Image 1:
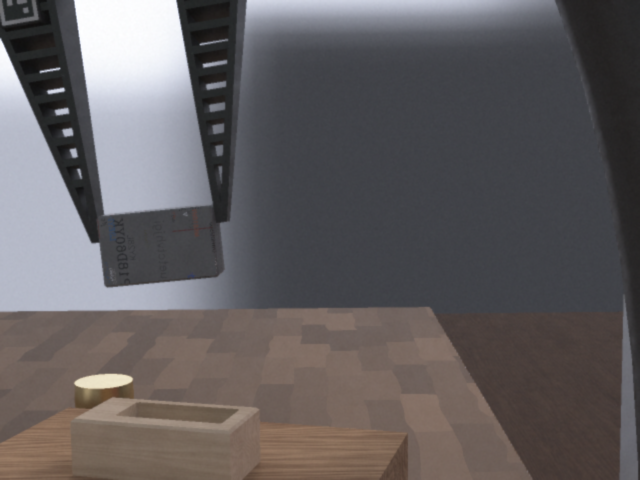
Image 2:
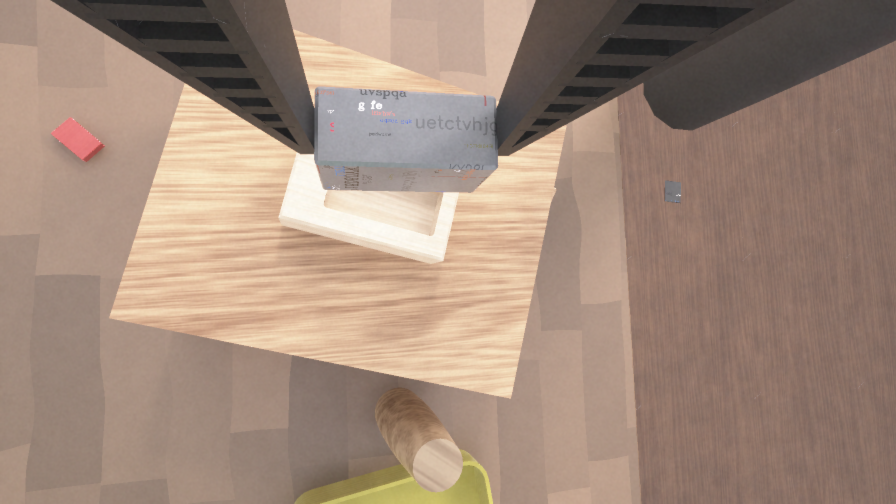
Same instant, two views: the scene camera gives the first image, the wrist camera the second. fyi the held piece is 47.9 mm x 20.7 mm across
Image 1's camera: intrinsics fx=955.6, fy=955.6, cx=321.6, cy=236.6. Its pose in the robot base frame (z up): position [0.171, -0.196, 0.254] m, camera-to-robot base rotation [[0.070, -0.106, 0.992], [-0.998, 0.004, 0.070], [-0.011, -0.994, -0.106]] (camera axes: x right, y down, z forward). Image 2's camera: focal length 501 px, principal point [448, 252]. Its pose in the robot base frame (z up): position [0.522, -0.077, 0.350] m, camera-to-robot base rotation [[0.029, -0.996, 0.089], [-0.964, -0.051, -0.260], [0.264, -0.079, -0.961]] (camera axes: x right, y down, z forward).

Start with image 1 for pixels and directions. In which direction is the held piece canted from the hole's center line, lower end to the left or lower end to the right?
Right
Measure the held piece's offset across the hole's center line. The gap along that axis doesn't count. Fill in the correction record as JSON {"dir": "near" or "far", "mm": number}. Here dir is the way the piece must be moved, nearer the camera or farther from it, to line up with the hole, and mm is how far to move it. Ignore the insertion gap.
{"dir": "near", "mm": 2.4}
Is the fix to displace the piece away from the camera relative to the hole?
No
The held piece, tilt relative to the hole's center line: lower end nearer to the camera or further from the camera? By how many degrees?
2° nearer
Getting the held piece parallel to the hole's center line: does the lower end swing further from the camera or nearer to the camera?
Further
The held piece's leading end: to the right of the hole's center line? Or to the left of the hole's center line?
Left
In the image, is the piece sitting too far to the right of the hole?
No
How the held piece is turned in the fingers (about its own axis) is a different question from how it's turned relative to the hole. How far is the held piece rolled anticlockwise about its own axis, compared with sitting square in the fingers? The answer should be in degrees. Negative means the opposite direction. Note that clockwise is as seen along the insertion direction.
0
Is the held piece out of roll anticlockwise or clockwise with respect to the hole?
Anticlockwise
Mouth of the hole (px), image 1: [177, 412]
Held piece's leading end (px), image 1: [166, 279]
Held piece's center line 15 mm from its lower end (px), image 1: [162, 244]
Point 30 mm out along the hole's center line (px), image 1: [175, 343]
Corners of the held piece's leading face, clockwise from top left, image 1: [106, 287], [117, 281], [222, 271], [217, 277]
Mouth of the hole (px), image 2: [385, 198]
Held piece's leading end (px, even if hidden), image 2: [399, 160]
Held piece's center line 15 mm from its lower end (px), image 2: [404, 145]
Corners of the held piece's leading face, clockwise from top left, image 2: [325, 128], [469, 134], [470, 190], [325, 187]
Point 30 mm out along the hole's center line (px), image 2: [397, 183]
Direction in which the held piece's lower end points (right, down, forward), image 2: [-0.18, 0.10, 0.98]
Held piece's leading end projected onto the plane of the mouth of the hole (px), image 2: [376, 194]
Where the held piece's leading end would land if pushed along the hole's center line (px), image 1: [169, 411]
